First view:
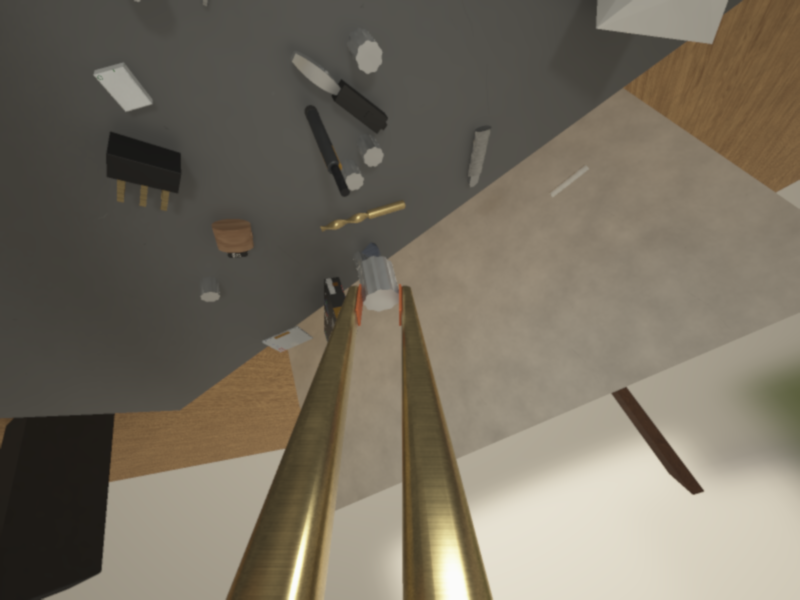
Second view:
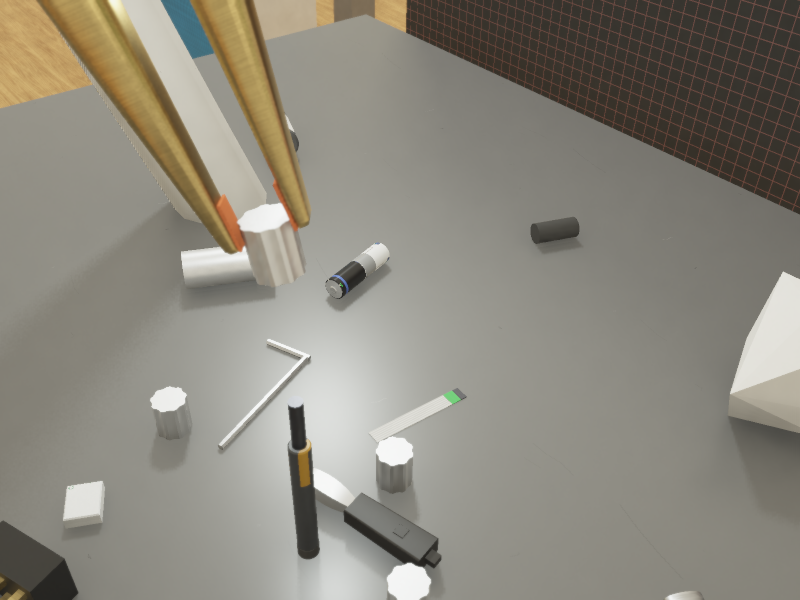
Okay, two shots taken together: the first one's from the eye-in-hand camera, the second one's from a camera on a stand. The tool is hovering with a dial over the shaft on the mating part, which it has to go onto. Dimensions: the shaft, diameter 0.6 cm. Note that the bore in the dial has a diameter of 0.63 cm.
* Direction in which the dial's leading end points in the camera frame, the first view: [-0.20, -0.81, 0.55]
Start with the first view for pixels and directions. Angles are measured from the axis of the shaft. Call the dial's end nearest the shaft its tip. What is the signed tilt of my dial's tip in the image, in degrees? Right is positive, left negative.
8°
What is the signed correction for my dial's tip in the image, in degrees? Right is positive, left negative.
-8°
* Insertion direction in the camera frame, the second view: [-0.02, 0.78, 0.62]
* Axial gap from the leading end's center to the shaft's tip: 60.0 mm
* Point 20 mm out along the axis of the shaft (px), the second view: (292, 362)
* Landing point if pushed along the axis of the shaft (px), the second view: (292, 400)
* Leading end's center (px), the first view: (375, 267)
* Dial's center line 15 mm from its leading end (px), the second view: (269, 233)
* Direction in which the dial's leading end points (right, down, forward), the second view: [0.15, 0.81, 0.57]
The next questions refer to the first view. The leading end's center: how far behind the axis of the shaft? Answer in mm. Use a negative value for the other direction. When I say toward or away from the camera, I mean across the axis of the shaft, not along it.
-0.9
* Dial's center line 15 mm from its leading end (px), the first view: (379, 290)
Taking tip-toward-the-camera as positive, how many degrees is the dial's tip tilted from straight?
-6 degrees
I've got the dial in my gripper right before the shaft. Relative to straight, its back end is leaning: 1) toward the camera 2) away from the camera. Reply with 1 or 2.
1
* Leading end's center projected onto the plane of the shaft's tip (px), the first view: (343, 192)
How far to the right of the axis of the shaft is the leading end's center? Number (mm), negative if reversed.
-1.0
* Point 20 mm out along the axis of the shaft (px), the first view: (354, 215)
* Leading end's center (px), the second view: (280, 272)
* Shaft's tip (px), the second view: (295, 401)
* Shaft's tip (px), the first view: (345, 192)
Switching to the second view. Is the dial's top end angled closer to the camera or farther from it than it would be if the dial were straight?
It's angled farther from the camera.
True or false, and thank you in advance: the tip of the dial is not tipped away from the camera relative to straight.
True
